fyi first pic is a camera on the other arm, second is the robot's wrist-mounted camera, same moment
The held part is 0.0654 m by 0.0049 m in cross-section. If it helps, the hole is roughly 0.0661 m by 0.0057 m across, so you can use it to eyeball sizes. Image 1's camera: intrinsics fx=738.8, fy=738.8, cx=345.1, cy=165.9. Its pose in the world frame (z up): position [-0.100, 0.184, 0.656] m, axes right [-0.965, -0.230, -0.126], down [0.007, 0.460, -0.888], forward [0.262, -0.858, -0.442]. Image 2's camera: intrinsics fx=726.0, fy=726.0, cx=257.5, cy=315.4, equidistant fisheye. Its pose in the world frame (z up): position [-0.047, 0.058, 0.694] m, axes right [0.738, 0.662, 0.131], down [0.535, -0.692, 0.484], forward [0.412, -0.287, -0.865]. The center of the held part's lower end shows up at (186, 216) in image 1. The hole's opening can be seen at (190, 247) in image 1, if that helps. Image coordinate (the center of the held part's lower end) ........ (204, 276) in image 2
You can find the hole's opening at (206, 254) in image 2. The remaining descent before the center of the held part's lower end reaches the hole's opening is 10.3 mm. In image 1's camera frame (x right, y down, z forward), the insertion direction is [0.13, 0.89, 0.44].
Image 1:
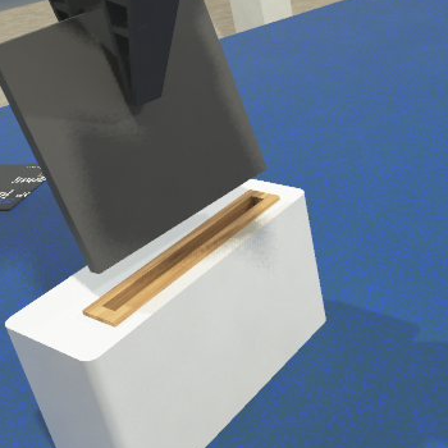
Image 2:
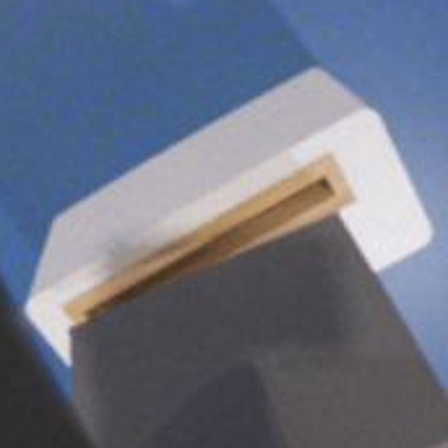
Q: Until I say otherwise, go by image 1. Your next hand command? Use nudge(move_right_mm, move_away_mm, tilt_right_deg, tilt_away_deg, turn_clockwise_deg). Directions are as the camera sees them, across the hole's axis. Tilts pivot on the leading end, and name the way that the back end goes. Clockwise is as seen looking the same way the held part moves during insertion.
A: nudge(-1.1, -0.8, 8, -10, -7)
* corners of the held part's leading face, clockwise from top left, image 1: (90, 272), (258, 168), (267, 168), (99, 274)
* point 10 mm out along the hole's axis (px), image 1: (183, 219)
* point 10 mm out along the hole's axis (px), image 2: (209, 273)
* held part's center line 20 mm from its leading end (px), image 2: (221, 335)
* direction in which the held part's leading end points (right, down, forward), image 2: [-0.23, -0.63, 0.74]
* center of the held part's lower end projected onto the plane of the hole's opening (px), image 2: (201, 257)
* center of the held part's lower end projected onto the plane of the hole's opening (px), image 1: (193, 244)
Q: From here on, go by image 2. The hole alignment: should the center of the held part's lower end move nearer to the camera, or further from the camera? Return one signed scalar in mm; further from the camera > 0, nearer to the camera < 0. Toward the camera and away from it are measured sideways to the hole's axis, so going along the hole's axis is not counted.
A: -0.4
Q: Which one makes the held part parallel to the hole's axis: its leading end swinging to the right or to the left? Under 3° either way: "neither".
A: right
